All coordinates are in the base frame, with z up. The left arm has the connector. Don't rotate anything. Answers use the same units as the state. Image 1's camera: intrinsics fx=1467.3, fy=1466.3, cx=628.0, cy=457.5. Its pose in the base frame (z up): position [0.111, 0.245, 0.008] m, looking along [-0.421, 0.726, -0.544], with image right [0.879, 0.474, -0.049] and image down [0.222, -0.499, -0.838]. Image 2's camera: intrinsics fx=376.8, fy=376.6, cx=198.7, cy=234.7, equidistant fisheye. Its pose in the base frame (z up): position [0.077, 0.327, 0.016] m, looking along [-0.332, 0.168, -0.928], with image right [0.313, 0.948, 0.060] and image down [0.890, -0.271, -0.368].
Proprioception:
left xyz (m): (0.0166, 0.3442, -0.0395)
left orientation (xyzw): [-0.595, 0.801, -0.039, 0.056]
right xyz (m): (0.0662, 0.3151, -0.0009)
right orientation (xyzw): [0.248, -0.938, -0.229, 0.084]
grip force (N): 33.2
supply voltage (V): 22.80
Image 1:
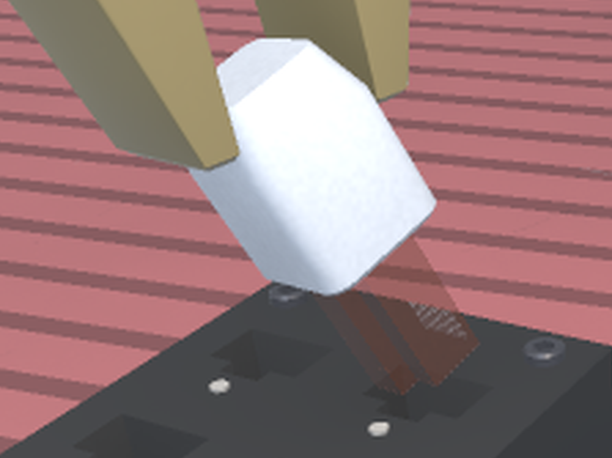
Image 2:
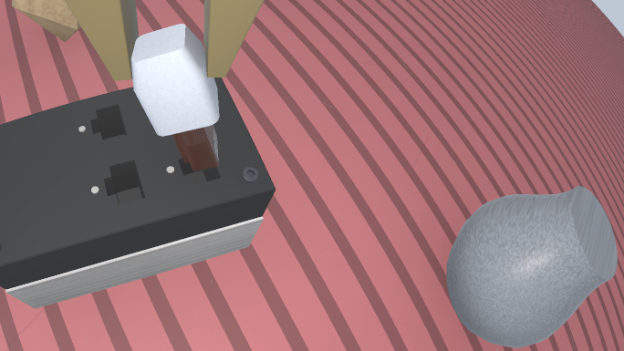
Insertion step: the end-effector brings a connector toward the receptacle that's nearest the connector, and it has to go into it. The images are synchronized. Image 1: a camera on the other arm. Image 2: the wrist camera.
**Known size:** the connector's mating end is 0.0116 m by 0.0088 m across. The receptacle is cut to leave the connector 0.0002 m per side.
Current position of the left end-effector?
(0.0166, 0.3442, -0.0395)
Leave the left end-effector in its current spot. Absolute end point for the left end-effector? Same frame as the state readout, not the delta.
(0.0166, 0.3442, -0.0395)
